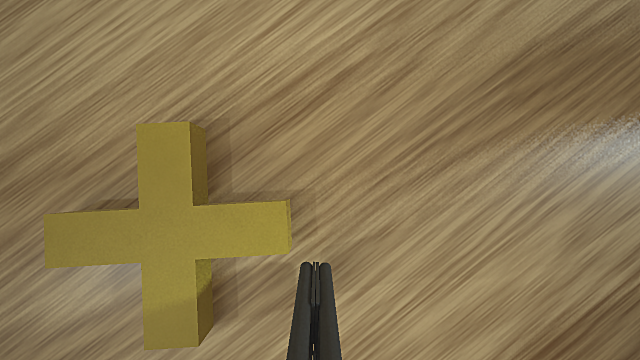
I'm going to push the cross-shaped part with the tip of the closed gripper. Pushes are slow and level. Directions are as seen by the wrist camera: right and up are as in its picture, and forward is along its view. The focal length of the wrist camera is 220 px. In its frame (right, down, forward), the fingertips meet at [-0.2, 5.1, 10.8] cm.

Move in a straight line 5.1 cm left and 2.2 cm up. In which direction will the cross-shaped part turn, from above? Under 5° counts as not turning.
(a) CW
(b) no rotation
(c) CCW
c

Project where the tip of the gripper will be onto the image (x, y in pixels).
[209, 240]
